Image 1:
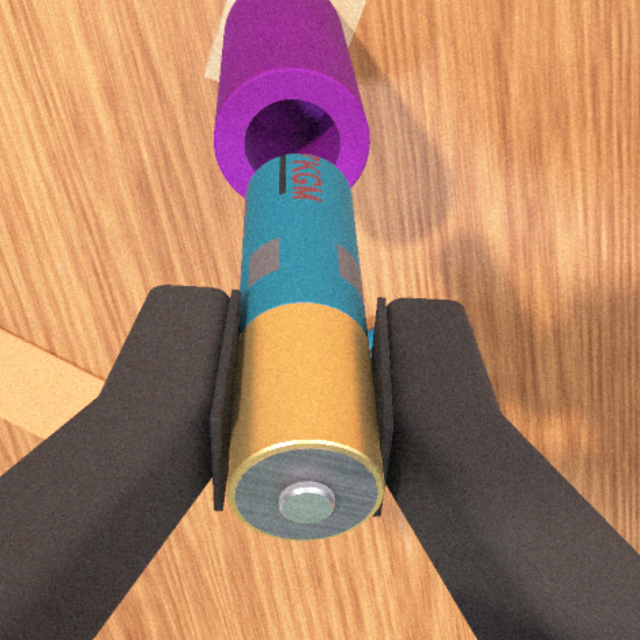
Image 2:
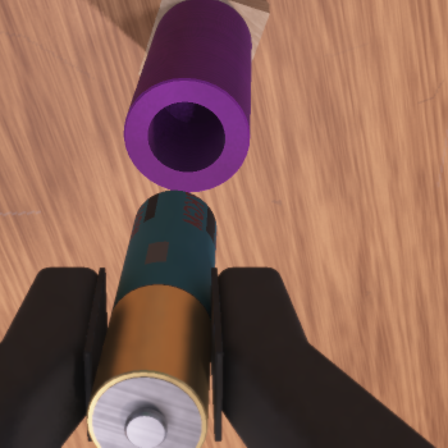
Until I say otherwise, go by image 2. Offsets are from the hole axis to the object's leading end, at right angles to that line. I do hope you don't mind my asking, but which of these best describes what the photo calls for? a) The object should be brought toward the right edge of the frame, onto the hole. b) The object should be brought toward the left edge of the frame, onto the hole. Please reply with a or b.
b

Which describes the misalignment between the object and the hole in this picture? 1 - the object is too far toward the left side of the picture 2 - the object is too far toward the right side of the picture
2

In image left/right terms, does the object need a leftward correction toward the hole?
Yes

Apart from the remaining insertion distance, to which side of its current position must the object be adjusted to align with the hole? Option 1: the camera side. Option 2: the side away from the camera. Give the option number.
1

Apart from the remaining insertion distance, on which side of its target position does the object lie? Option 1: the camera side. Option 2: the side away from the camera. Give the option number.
2

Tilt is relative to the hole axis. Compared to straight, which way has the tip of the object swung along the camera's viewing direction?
Away from the camera
